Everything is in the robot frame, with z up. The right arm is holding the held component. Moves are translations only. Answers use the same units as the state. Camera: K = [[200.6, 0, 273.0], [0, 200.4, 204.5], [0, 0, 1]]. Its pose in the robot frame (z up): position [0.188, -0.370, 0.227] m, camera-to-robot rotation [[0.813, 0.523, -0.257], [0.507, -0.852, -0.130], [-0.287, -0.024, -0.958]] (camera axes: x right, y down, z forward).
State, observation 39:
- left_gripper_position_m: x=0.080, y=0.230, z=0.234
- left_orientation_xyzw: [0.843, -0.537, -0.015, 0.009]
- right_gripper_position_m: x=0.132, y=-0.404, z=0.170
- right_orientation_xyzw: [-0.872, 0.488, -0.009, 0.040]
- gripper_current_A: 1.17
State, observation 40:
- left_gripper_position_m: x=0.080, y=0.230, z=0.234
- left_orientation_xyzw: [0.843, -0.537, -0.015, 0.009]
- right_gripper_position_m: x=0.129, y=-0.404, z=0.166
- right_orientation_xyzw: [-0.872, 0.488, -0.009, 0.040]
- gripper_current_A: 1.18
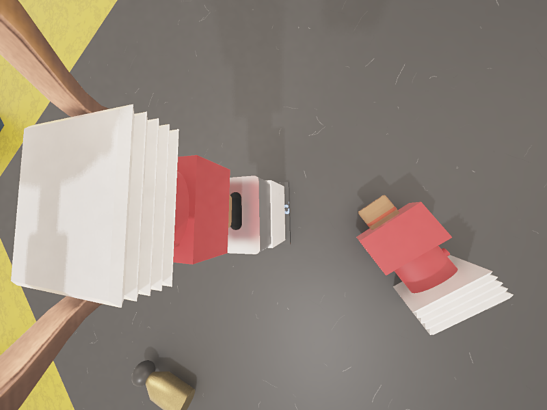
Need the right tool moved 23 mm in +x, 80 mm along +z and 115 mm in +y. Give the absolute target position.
x=0.152, y=-0.289, z=0.246
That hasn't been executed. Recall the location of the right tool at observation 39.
x=0.132, y=-0.404, z=0.170
